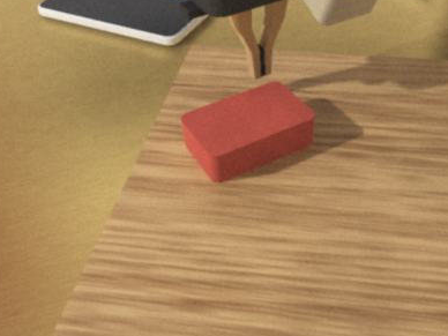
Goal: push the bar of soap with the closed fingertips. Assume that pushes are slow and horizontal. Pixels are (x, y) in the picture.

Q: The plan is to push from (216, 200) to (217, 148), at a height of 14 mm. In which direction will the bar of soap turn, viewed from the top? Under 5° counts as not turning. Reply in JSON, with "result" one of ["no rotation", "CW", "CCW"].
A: {"result": "CW"}
